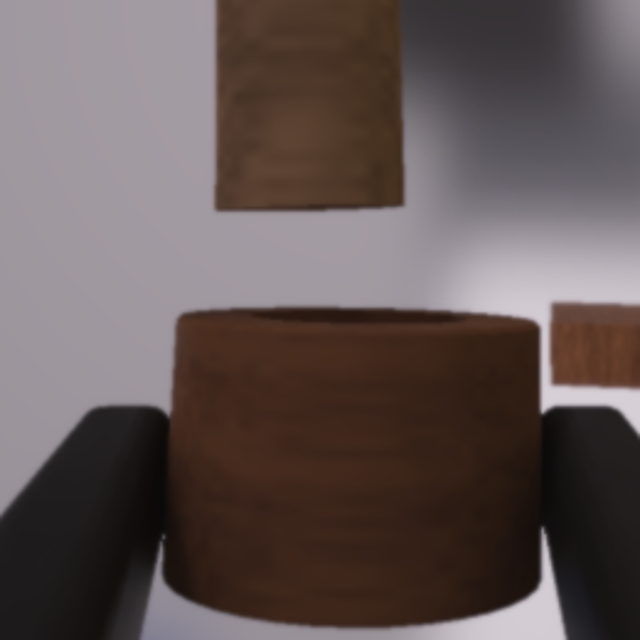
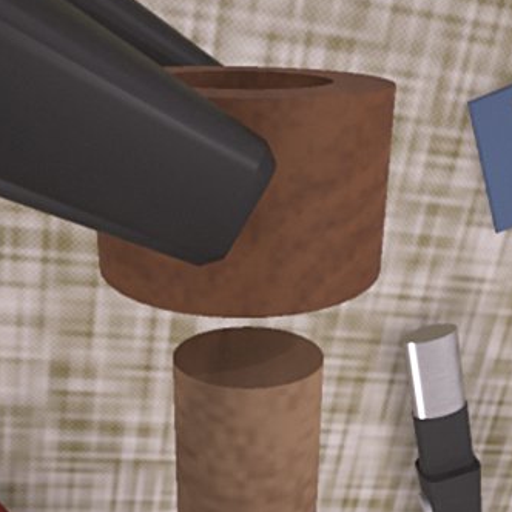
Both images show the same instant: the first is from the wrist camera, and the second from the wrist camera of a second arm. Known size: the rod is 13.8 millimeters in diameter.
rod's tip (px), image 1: (310, 208)
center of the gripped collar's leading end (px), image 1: (359, 316)
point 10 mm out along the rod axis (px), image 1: (312, 351)
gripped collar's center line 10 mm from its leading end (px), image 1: (355, 466)
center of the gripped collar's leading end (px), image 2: (240, 263)
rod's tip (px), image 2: (248, 354)
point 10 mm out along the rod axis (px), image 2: (249, 249)
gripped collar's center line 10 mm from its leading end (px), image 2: (241, 155)
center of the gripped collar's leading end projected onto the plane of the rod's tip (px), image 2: (240, 339)
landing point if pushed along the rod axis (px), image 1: (357, 206)

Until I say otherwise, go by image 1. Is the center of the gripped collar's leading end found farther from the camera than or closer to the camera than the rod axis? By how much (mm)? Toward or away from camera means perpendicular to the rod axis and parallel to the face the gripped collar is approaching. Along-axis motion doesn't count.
1 mm closer

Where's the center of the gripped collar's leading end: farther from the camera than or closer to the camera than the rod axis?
closer

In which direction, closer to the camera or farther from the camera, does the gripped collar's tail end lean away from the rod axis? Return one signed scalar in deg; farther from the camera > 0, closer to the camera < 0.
0

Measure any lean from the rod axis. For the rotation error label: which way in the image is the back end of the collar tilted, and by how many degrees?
Left, 3°

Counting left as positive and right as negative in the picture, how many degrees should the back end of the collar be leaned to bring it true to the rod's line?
-3°

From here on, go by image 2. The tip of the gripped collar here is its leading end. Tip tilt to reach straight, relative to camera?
3° toward the camera.

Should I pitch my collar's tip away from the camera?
No.
